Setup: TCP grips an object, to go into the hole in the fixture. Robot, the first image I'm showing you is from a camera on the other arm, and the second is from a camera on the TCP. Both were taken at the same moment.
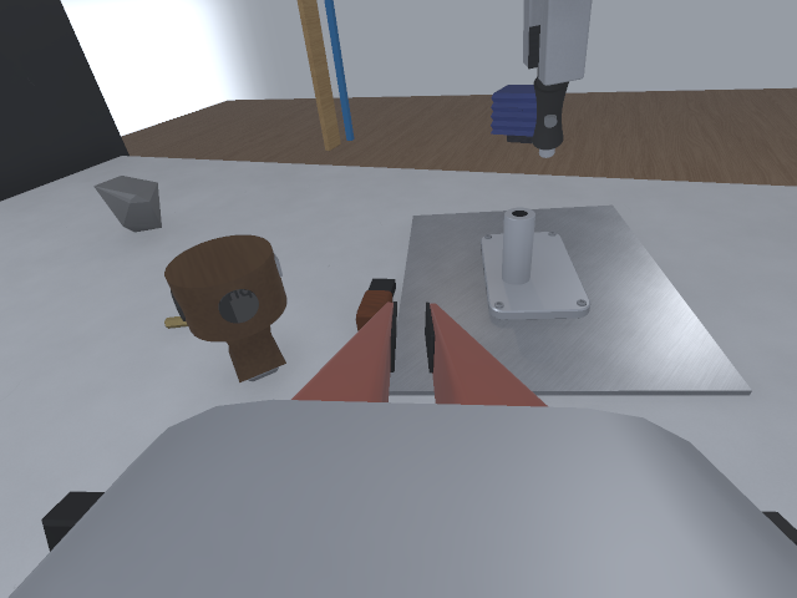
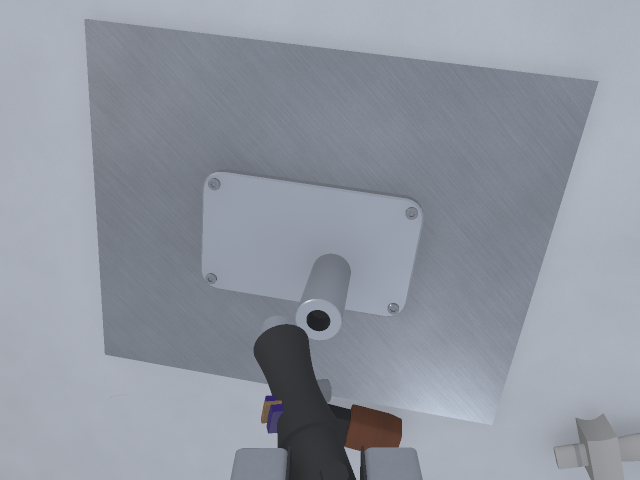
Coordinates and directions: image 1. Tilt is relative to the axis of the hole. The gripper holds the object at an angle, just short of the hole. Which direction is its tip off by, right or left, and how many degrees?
Right, 2 degrees
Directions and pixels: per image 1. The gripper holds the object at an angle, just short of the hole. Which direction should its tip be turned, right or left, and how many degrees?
Left, 2 degrees
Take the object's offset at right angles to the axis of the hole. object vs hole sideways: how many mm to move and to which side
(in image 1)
11.6 mm, left
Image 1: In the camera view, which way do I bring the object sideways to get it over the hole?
To the left
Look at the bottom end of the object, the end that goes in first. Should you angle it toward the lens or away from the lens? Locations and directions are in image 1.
toward
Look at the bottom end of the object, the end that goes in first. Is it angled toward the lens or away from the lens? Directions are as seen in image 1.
away
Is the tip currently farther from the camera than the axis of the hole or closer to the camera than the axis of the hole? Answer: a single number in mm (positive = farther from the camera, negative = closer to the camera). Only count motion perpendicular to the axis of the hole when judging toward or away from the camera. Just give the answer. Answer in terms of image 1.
+12.5
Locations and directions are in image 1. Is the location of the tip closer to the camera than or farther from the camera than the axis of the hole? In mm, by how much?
Farther, 12.5 mm
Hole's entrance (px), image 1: [519, 213]
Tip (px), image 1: [546, 152]
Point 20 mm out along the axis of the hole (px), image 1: [522, 178]
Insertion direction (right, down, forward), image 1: [0.10, 0.82, 0.57]
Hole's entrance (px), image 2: [318, 320]
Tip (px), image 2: [275, 326]
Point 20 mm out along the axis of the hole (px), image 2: [309, 352]
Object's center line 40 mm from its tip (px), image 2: [310, 439]
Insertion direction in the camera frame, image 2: [0.13, -0.35, 0.93]
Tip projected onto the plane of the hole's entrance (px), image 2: [293, 281]
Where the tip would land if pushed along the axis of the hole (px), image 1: [541, 204]
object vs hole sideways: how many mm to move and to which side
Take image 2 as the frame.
12.5 mm, right
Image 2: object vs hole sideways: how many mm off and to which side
12.5 mm, left
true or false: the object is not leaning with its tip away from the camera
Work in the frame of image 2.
true
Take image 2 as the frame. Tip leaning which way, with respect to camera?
Toward the camera.
